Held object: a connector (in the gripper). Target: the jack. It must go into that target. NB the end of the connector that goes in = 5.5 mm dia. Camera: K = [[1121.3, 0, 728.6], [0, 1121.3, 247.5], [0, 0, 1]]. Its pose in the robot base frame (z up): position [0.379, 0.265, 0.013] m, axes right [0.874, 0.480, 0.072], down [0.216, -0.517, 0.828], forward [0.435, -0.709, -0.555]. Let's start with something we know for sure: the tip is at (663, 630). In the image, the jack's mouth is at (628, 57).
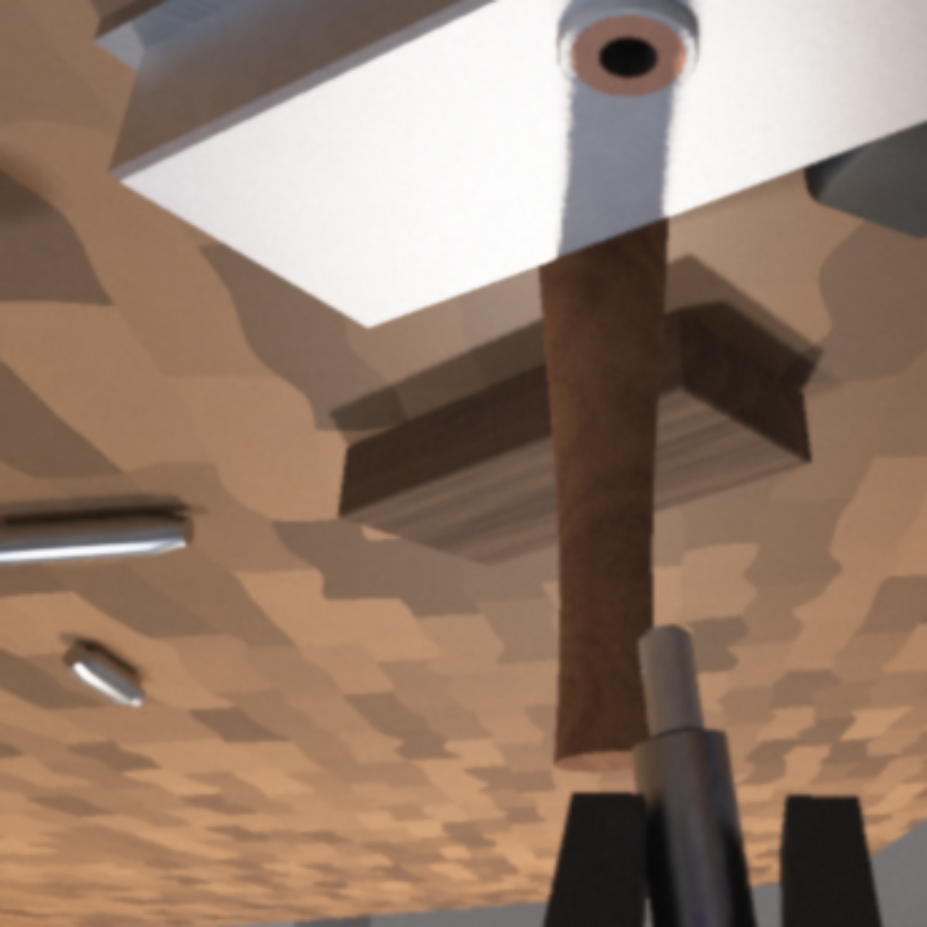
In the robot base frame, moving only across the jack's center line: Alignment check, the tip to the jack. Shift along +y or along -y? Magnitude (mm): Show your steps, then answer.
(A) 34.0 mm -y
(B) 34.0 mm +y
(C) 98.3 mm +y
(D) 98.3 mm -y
Move right ≈ -1.5 mm, along [0.90, 0.44, 0.00]
Move farther from the camera ≈ -38.5 mm, along [0.44, -0.90, 0.00]
y: -1.5 × 0.44 + -38.5 × -0.9 = 34.0 mm
Answer: B

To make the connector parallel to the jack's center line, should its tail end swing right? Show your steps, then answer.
Tip at (663, 630)
20 mm back along its center line: (693, 844)
If it were straight, that would be at (671, 847)
The difference has a component of 21.5 px right
At about 10.69 px/mm, that's 21.5 / 10.69 = 2.0 mm
Its tail end leans asin(2.0 / 20) = 6° that way, so its tip points left
Answer: no

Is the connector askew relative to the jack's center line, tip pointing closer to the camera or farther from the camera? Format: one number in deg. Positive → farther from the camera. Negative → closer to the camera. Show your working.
If it were straight, the connector would be seen about 75° from end-on
It's seen about 74° from end-on
Its tail end leans 75 - 74 = 1° closer to the camera, so its tip points farther from the camera
Answer: 1

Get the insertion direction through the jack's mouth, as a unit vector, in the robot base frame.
[0.00, 0.00, -1.00]

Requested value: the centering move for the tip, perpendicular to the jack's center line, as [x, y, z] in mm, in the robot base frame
[-18.4, 33.9, 0.0]

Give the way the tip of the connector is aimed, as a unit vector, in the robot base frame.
[-0.09, -0.05, -0.99]

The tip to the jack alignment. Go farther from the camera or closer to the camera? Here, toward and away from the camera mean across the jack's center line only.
closer

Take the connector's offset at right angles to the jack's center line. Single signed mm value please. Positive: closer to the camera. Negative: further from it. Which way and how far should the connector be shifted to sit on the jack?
38.5

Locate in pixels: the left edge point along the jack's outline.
(598, 58)

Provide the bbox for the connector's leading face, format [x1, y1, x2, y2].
[645, 624, 681, 636]

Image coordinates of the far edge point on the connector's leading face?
(663, 635)

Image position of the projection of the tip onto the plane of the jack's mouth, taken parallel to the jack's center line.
(649, 271)
